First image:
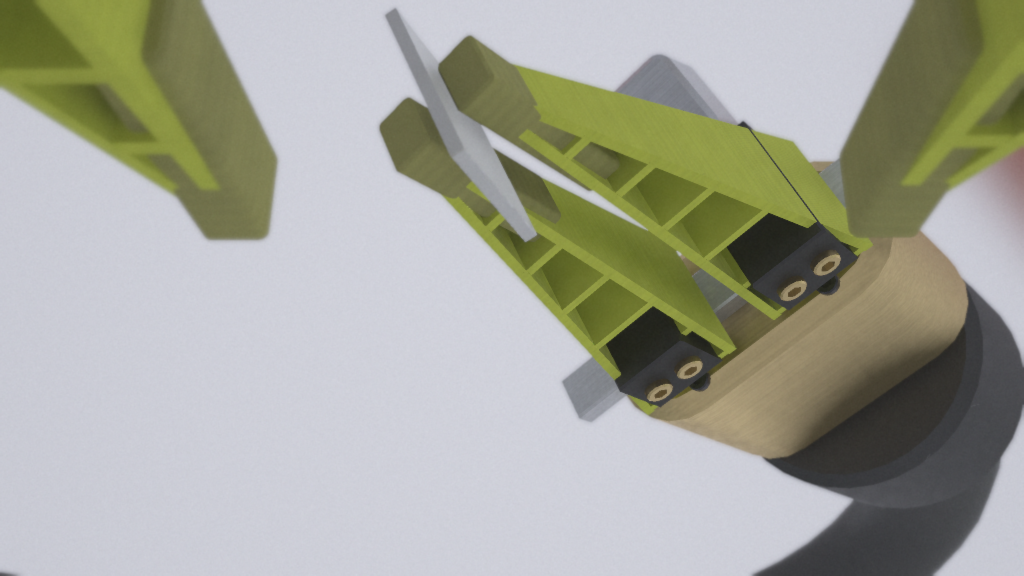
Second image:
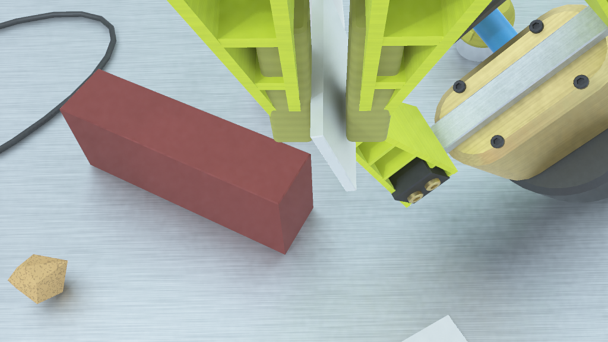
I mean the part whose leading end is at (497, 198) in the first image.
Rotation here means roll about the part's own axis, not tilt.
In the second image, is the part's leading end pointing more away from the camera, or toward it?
Away

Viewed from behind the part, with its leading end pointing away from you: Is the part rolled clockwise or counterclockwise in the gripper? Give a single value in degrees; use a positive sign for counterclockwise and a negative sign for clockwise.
+14.9
